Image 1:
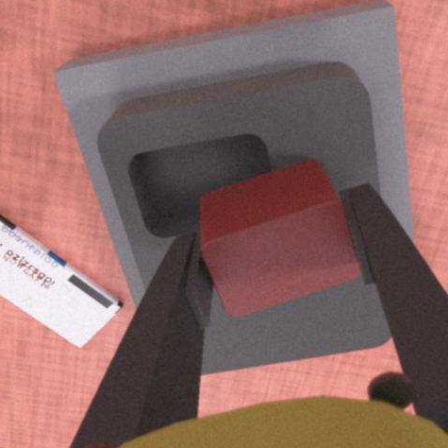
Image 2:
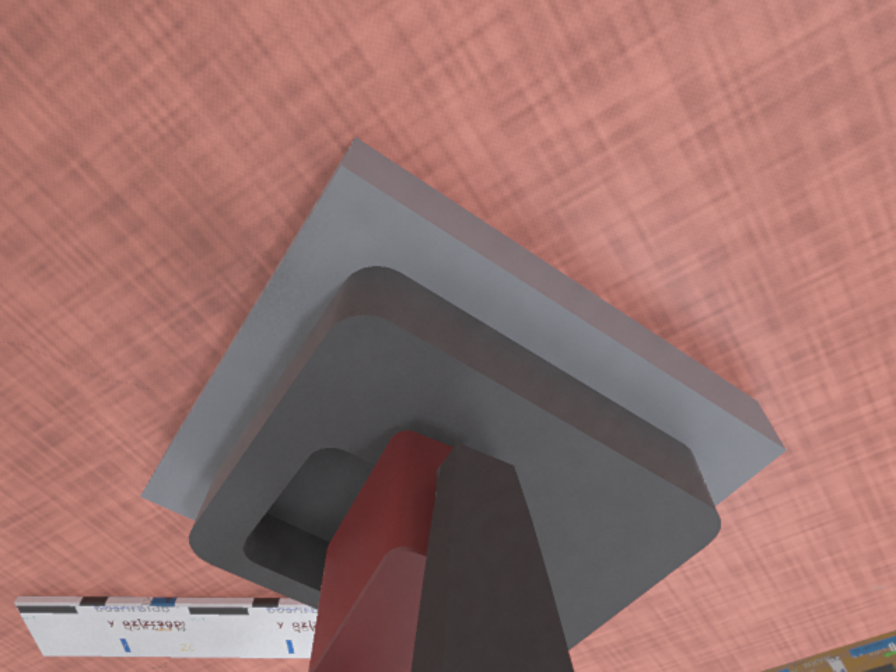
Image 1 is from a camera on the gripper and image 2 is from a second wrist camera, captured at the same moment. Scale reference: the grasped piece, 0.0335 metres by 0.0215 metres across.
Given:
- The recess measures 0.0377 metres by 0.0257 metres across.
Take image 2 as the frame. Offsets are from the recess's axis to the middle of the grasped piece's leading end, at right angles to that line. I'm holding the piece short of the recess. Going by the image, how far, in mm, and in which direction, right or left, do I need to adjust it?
14.3 mm, left
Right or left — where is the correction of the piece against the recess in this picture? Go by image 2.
Left
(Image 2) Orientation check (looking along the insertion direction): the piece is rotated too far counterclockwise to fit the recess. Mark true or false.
True
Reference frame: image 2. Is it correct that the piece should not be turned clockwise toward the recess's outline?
No
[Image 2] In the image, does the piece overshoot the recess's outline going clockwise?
No.
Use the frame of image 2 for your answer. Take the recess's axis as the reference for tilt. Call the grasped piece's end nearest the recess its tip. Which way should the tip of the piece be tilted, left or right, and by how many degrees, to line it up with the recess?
Right, 3 degrees
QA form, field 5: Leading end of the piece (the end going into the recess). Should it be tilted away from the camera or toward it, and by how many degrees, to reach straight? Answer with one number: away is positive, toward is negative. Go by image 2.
-5°
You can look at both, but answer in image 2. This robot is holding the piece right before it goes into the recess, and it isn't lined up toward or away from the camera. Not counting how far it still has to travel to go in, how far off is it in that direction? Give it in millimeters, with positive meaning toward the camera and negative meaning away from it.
+11.4 mm
